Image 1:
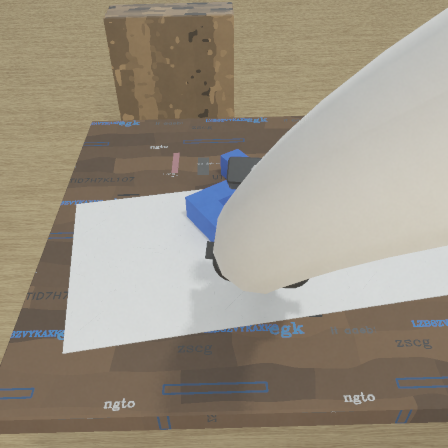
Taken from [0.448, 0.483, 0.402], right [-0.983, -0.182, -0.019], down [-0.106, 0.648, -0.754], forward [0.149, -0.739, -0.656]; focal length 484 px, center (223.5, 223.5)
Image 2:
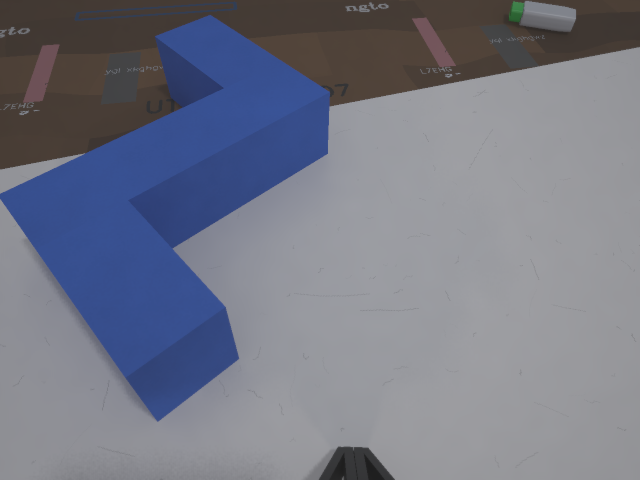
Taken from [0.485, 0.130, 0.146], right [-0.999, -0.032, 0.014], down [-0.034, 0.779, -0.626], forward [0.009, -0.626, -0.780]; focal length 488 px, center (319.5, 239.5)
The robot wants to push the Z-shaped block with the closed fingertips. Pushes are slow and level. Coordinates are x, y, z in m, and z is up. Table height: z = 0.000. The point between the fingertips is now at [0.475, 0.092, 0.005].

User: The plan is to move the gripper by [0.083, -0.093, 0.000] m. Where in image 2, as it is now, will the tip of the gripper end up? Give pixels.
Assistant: [139, 200]

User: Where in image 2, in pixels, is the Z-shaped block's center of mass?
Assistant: [190, 171]

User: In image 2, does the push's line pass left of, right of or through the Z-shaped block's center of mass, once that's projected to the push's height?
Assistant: Left of it

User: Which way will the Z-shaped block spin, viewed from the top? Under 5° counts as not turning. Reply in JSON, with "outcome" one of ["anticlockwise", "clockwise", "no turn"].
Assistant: {"outcome": "clockwise"}
